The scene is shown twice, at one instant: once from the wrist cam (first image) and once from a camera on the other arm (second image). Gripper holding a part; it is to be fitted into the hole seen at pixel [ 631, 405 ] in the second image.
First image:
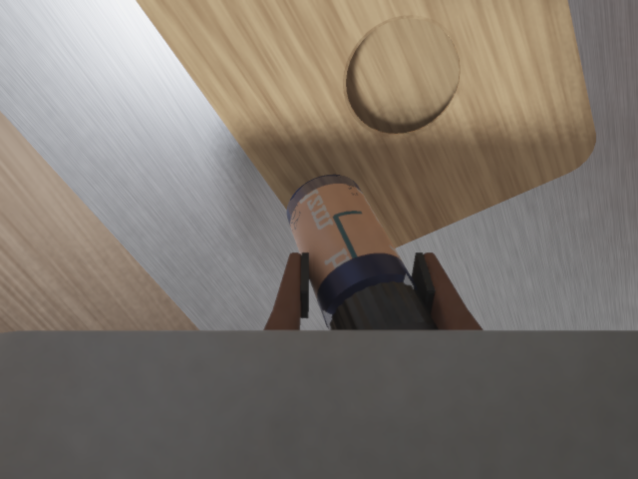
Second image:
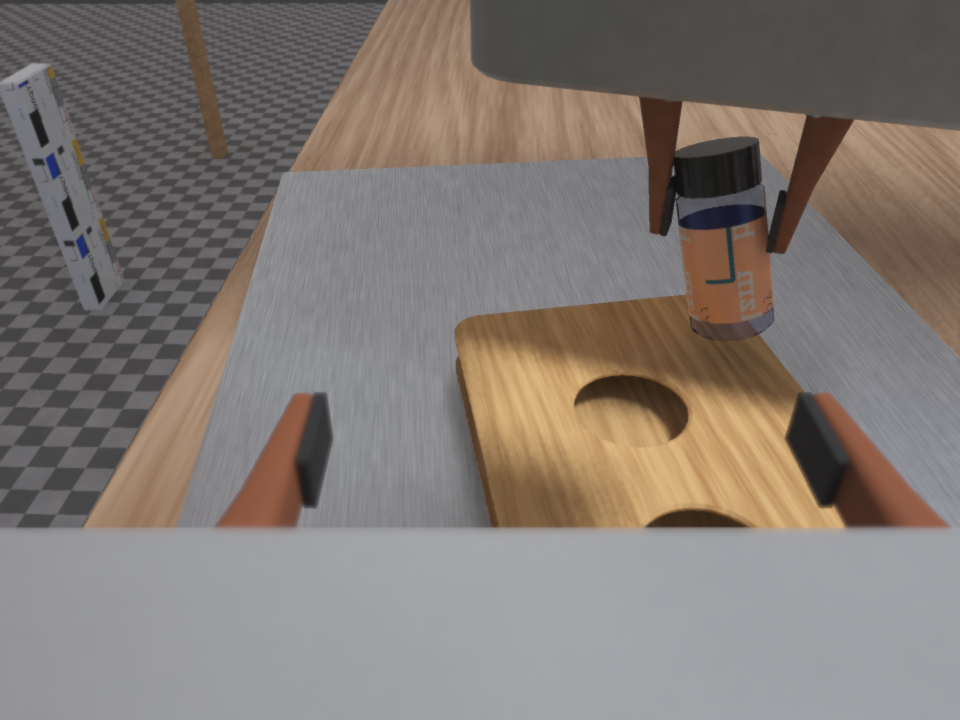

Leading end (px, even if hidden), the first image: (322, 202)
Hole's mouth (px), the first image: (403, 81)
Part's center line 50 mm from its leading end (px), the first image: (380, 325)
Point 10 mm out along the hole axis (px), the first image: (408, 91)
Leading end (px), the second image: (732, 327)
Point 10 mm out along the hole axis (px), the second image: (634, 380)
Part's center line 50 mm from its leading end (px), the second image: (717, 173)
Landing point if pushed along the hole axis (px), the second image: (725, 355)
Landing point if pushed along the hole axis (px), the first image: (322, 186)
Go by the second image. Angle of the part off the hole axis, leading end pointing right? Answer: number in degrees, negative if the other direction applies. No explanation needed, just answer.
15.7
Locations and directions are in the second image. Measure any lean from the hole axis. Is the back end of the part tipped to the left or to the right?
left
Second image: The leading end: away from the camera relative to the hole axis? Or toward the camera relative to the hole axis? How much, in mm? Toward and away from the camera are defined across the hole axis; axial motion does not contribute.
Away, 35 mm
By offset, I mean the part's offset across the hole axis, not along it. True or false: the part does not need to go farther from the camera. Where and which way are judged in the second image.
True
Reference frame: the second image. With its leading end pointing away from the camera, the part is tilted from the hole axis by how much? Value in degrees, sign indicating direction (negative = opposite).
-9.7
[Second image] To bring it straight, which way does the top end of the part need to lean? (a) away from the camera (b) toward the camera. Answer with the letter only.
b
